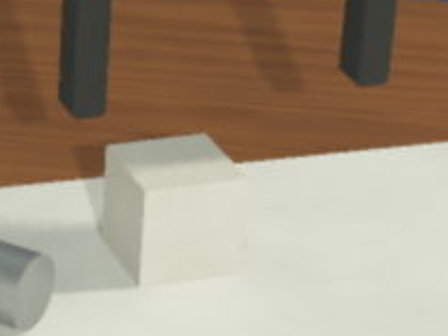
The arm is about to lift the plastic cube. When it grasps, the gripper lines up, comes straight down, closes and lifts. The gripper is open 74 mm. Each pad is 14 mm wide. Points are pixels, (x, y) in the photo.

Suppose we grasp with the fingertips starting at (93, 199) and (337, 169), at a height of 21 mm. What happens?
It's held firmly, and lifts cleanly.
